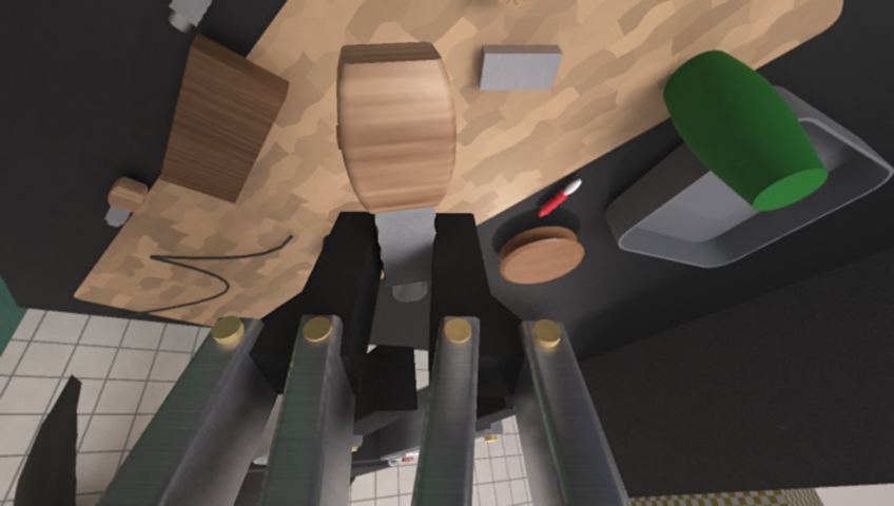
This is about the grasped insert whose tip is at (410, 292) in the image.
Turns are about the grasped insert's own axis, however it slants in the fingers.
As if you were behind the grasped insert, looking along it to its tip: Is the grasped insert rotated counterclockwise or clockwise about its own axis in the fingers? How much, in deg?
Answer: counterclockwise, 13.1 degrees
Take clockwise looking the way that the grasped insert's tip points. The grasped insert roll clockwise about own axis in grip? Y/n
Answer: no
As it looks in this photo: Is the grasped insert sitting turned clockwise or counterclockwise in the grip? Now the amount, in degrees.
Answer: counterclockwise, 13.1 degrees
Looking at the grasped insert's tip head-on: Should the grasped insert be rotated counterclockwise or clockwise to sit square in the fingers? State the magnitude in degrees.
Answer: counterclockwise, 13.1 degrees
